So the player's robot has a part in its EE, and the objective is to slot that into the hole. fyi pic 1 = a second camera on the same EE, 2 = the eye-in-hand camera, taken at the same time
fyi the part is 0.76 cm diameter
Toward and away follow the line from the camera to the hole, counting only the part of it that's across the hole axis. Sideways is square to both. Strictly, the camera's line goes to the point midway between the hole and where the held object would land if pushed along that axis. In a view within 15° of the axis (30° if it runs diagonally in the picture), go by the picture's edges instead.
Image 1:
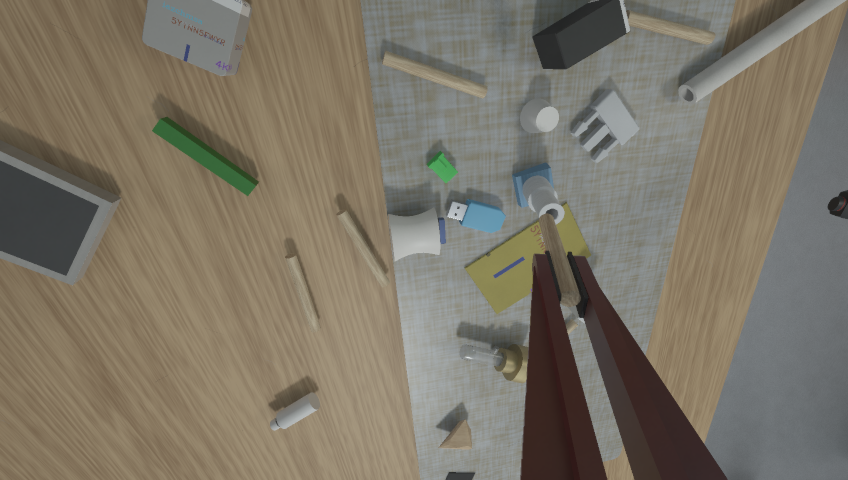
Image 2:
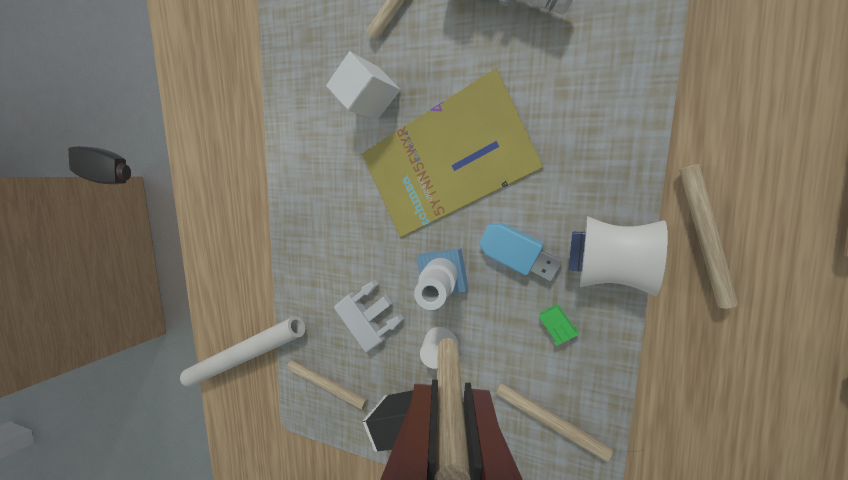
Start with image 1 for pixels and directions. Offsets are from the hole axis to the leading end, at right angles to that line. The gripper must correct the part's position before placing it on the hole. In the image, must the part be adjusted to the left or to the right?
To the right
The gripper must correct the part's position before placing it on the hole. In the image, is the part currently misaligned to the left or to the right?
To the left
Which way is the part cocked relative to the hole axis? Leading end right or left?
right
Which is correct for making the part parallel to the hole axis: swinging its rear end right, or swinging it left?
right
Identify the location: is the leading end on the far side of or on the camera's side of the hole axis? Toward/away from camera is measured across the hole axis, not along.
camera's side
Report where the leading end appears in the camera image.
[546, 220]
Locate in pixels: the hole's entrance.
[551, 214]
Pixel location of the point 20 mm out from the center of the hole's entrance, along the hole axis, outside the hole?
[561, 230]
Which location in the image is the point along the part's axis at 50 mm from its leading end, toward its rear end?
[562, 274]
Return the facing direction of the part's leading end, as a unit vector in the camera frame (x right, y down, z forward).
[0.15, -0.49, 0.86]
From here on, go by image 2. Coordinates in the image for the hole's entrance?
[430, 294]
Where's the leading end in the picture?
[447, 347]
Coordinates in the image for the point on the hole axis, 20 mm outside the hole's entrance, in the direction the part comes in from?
[423, 307]
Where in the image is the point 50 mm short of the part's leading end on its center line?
[450, 432]
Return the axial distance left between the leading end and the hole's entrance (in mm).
29.8 mm
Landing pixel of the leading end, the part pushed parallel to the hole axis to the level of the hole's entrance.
[454, 321]
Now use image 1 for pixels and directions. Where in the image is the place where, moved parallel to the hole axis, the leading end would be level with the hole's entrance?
[533, 197]
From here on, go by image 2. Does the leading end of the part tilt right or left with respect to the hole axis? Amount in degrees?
left, 6°
